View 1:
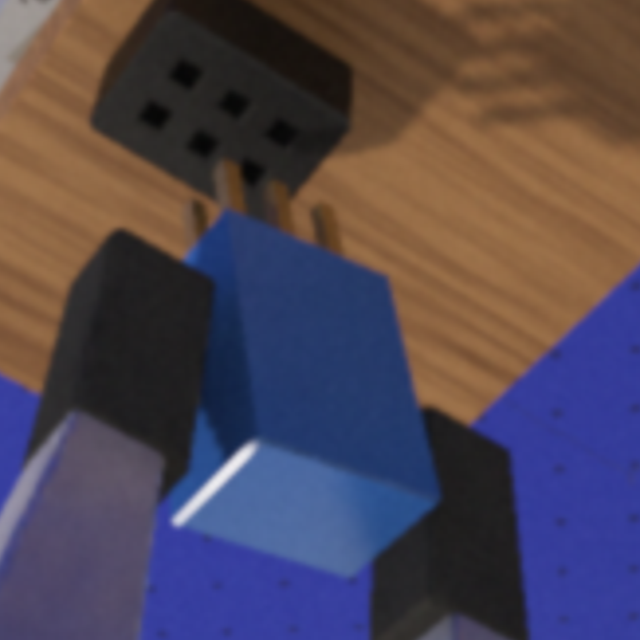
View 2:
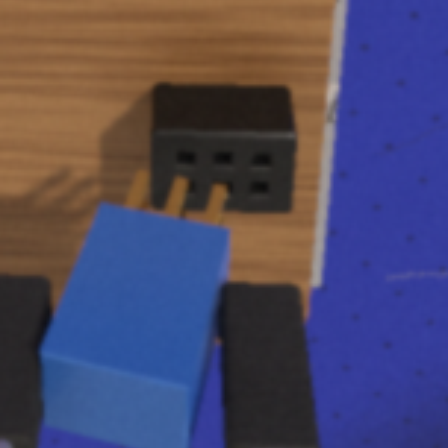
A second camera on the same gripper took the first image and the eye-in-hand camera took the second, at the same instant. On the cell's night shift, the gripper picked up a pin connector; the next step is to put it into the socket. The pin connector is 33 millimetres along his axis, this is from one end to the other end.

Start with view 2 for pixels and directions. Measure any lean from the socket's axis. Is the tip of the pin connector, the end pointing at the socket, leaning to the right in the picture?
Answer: Yes
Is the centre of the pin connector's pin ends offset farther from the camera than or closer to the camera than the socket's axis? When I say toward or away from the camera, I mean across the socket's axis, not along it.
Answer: Closer
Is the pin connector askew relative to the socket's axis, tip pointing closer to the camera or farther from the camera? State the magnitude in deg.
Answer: Farther, 3 degrees
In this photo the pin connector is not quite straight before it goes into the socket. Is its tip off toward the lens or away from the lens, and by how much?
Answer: Away from the lens, 3°
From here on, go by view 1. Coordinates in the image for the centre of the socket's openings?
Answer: (219, 126)
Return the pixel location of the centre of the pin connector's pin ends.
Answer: (258, 207)
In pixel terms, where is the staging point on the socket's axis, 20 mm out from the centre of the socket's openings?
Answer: (198, 257)
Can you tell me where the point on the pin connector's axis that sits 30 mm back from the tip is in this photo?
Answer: (302, 482)
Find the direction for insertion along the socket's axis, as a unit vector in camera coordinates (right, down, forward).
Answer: [0.08, -0.59, 0.80]
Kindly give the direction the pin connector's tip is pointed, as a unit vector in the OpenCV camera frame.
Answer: [-0.09, -0.71, 0.70]
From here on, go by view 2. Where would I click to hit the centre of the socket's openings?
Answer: (222, 175)
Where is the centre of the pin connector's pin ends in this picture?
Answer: (181, 197)
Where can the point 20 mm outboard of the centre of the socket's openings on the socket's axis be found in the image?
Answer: (229, 294)
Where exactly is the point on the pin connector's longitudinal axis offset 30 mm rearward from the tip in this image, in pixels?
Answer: (120, 386)
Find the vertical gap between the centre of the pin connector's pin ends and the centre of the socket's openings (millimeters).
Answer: 6.0 mm
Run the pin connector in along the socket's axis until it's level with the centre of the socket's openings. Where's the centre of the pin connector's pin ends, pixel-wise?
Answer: (180, 165)
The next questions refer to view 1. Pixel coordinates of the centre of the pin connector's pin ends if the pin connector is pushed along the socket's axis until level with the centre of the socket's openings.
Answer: (262, 171)
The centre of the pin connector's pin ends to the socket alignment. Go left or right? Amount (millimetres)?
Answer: Left, 4.4 mm
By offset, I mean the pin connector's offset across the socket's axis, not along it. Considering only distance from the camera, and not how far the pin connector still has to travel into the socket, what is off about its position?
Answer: It is too far from the camera
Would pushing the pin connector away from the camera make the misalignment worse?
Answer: Yes
